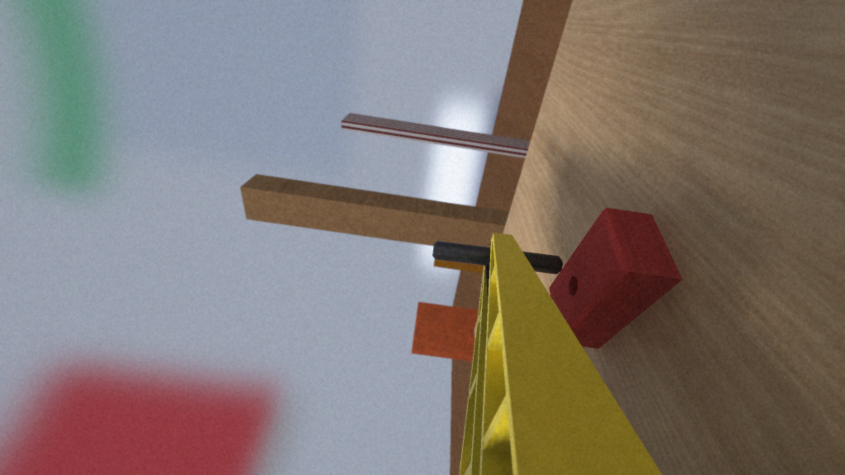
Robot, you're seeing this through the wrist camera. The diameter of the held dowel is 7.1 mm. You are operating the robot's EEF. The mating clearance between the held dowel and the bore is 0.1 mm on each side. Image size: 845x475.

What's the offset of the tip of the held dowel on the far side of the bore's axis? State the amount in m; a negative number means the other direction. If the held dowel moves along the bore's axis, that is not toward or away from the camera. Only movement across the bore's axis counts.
+0.0020
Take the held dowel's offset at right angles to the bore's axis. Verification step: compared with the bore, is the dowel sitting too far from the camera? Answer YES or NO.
YES
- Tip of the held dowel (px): (560, 265)
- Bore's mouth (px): (573, 286)
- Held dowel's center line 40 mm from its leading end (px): (455, 252)
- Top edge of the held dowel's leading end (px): (560, 259)
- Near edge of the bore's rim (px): (577, 287)
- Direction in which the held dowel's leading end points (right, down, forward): [0.99, 0.12, 0.01]
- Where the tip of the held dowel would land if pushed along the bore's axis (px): (572, 267)
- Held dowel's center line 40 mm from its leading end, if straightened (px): (456, 250)
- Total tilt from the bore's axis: 2°
